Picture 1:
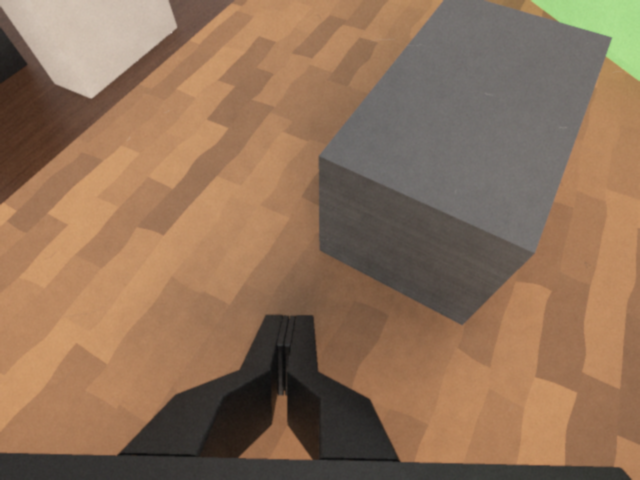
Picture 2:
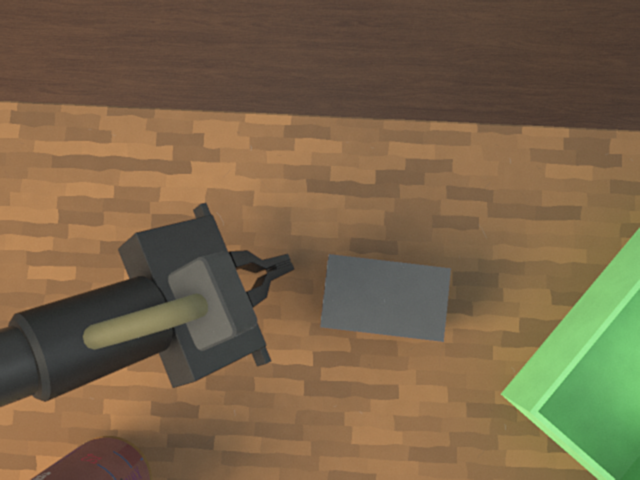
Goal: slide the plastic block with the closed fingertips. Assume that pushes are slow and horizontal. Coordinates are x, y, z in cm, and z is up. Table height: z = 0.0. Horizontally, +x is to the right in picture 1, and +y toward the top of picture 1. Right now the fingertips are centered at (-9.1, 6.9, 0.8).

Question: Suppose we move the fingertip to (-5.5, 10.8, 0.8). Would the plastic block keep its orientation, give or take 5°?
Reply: Yes
